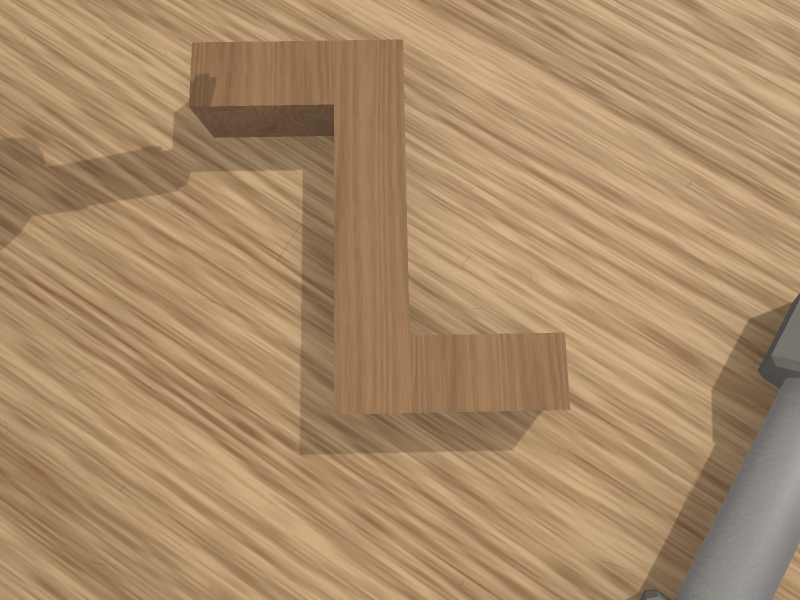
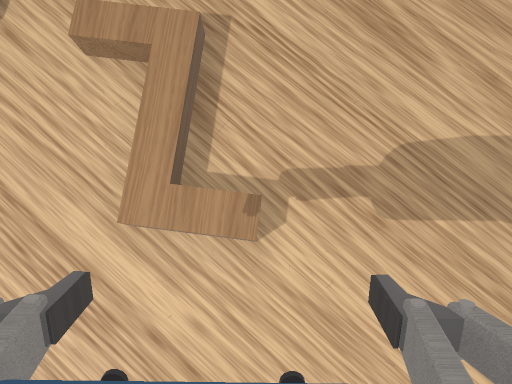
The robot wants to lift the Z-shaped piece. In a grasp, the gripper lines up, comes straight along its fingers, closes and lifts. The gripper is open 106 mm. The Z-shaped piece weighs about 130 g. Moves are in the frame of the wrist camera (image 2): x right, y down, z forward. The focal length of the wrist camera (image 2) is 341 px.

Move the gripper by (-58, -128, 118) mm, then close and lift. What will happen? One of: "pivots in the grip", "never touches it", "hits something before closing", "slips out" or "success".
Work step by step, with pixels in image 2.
Open fingertips: (90, 64) and (235, 65)
Their height above the table: 15 mm
Way in: clear.
The fingers overlap it by 15 mm from their tips.
Width at the pads: 29 mm
Once gripped, the pads press on it head-on.
Weight: about 130 g
Center of mass: (165, 118)
The pads can hold that.
Answer: success

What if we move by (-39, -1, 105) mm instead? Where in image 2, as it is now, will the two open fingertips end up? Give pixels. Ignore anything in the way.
(109, 242) and (262, 243)

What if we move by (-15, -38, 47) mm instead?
(105, 187) and (309, 189)

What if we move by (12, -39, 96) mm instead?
(178, 187) and (338, 188)

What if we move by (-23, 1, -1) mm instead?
(31, 287) and (309, 290)

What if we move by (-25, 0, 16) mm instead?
(52, 274) and (298, 277)

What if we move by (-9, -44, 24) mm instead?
(98, 172) and (332, 174)

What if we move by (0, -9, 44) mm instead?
(133, 244) and (340, 246)
